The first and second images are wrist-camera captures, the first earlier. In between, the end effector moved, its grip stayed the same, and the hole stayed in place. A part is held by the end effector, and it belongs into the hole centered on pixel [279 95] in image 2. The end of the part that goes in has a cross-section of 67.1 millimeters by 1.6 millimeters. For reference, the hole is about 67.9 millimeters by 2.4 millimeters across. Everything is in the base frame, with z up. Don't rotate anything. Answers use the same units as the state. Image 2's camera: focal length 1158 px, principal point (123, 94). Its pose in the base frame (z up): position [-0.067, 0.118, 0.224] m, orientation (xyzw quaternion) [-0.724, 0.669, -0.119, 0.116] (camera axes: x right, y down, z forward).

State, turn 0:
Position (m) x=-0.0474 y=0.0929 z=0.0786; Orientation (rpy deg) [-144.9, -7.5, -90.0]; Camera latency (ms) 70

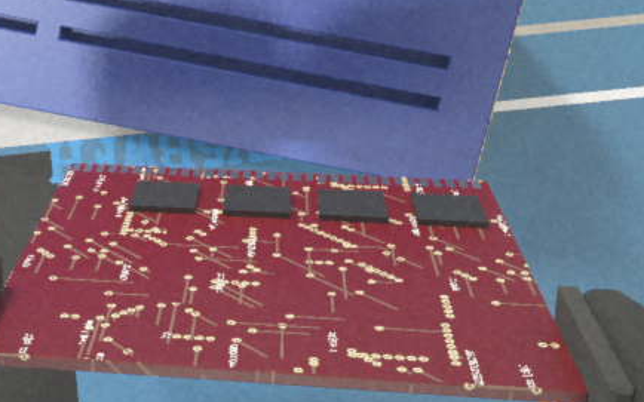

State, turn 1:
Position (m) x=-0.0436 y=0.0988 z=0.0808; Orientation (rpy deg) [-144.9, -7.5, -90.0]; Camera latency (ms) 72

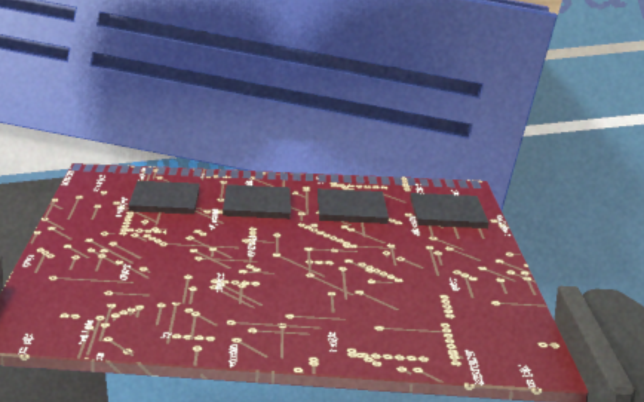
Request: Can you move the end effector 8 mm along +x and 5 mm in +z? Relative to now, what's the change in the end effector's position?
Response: x=0.0080 y=0.0000 z=0.0050
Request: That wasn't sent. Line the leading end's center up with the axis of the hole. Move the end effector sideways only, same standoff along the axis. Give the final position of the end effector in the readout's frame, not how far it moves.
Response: x=-0.0368 y=0.0983 z=0.0857
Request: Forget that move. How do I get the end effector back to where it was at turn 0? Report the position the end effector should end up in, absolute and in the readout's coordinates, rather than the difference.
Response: x=-0.0474 y=0.0929 z=0.0786
